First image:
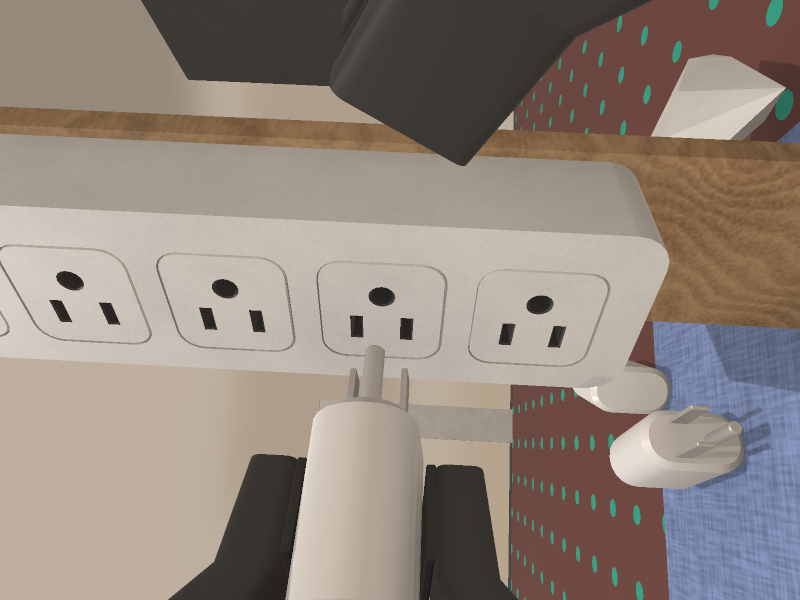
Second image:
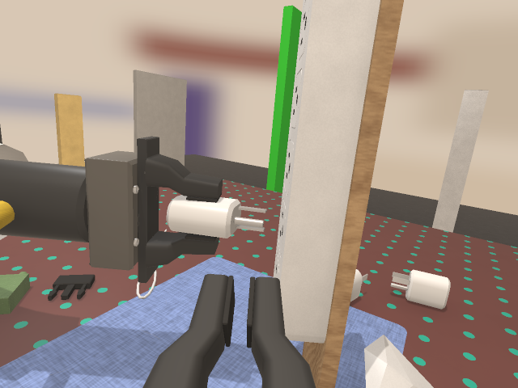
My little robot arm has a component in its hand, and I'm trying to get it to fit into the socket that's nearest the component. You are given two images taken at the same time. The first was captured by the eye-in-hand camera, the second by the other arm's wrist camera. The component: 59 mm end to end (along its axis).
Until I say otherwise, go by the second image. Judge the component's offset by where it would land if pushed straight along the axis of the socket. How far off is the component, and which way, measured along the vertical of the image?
2.1 mm toward the top
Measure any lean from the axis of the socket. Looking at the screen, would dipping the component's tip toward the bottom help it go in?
No
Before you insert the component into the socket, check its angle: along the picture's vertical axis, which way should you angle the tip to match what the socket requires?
Up
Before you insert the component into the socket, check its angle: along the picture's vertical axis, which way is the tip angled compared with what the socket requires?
Down
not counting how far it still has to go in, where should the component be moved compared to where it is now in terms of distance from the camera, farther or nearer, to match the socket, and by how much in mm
nearer, 5.7 mm
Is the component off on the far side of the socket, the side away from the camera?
Yes
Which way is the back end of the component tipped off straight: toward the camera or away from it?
The back end is tipped away from the camera.
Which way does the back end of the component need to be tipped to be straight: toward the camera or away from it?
The back end needs to be tipped toward the camera.
